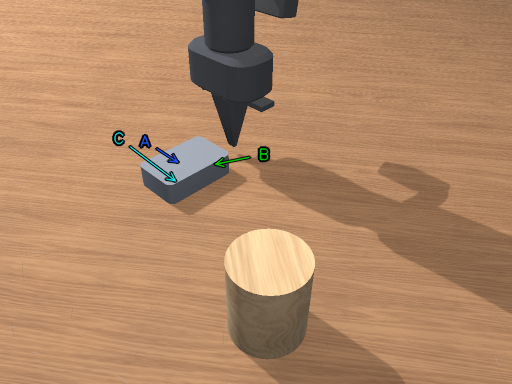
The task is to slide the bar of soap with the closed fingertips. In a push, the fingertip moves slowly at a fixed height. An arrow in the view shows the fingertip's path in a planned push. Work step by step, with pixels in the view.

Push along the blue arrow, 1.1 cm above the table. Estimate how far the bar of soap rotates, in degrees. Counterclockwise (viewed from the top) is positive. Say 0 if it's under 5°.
Center of mass: (186, 168)
Path: (156, 148) to (177, 162)
Looking along the push, its line passes 0.1 cm left of the center of mass.
That leaves almost no lever to turn it.
Answer: 0
